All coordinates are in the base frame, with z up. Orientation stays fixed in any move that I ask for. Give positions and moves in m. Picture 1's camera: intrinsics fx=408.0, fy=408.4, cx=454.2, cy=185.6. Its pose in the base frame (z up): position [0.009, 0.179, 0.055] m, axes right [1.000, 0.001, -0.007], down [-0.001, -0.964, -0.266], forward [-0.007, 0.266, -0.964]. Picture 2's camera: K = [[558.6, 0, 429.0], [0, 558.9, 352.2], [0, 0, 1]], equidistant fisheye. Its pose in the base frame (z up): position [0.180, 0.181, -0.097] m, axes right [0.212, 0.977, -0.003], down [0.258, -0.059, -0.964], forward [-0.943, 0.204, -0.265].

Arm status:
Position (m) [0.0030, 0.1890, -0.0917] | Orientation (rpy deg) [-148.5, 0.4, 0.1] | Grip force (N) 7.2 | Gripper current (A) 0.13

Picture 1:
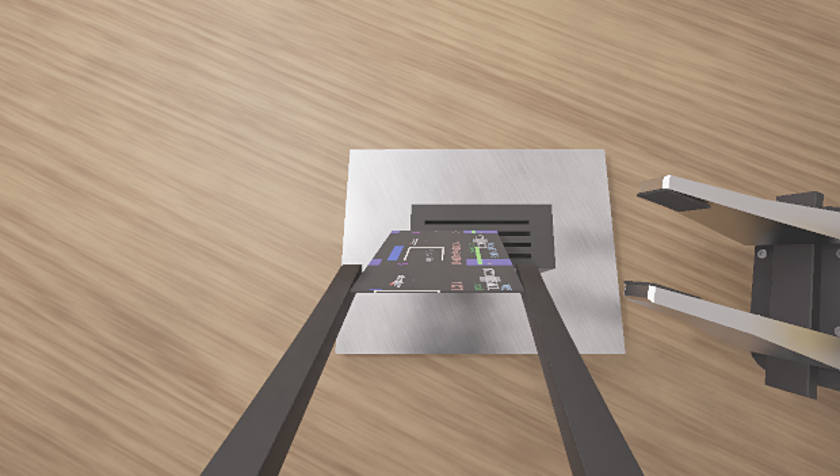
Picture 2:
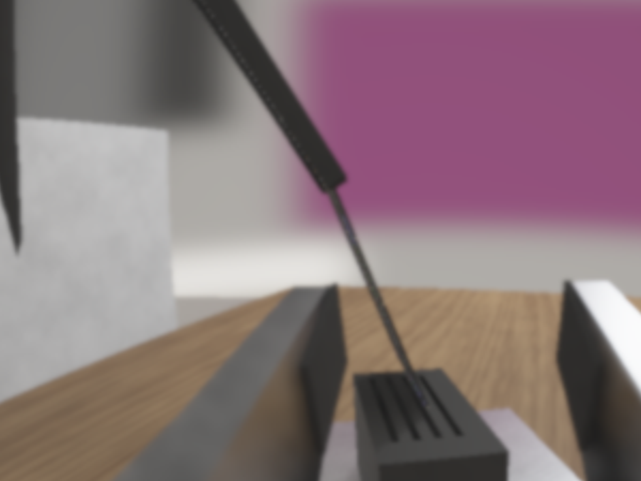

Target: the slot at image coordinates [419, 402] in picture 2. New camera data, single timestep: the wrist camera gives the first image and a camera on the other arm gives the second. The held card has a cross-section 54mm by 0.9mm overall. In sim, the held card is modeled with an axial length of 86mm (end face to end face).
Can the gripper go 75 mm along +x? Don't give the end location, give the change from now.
[0.0750, 0.0000, 0.0000]
